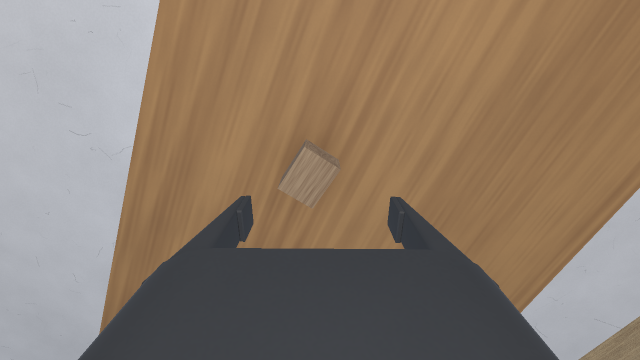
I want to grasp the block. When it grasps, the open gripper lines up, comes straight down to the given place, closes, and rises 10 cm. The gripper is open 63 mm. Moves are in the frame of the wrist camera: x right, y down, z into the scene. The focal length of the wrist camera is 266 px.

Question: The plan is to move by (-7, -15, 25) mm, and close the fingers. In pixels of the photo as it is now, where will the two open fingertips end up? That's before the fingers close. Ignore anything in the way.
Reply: (251, 178) and (364, 179)

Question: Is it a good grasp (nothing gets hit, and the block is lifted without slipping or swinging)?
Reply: Yes

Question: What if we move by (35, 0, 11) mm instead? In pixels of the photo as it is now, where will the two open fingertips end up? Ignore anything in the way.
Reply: (327, 207) and (452, 207)

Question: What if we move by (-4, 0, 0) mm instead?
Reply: (244, 209) and (380, 210)

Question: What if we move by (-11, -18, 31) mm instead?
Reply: (246, 172) and (355, 173)

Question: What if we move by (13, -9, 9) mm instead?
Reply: (284, 190) and (410, 190)

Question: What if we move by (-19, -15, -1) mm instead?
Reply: (210, 178) and (348, 179)

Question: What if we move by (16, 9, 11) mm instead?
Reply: (290, 225) and (415, 225)

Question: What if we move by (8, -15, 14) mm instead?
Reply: (274, 177) and (396, 178)
